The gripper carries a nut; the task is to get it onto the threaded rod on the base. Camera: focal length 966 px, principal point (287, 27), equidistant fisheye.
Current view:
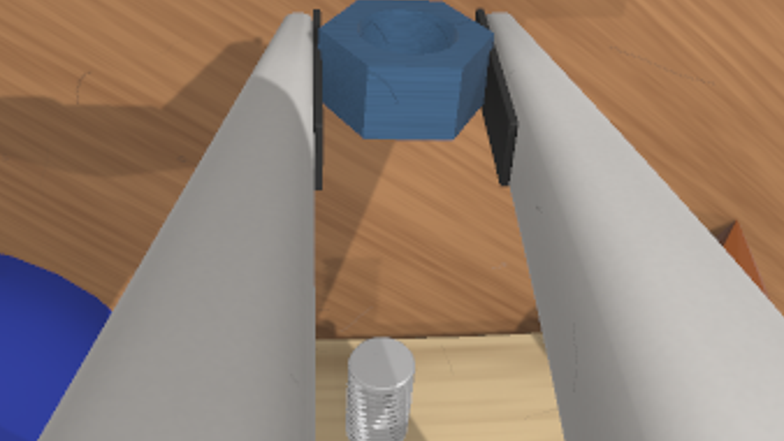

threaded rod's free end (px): (382, 362)
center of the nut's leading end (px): (401, 101)
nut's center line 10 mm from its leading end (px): (407, 32)
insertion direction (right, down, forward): [0.02, 0.82, 0.57]
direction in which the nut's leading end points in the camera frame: [-0.03, 0.90, 0.43]
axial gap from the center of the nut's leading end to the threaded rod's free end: 60.6 mm
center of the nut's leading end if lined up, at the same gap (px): (401, 92)
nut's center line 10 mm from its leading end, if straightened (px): (405, 39)
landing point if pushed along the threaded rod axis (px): (381, 371)
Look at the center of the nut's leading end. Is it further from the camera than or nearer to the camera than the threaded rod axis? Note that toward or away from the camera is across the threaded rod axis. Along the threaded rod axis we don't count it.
nearer
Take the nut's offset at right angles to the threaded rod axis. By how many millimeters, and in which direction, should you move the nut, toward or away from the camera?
2.0 mm away from the camera
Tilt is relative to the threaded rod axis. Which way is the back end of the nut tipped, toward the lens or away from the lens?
Away from the lens
